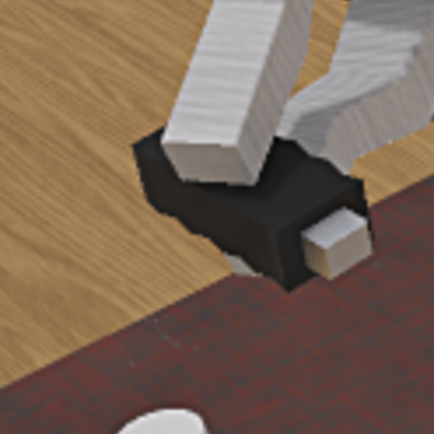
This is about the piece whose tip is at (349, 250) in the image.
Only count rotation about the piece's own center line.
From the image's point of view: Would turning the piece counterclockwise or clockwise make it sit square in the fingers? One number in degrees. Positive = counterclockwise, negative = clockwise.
15
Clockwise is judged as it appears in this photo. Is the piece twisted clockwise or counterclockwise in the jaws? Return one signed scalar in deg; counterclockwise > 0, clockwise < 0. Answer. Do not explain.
-15
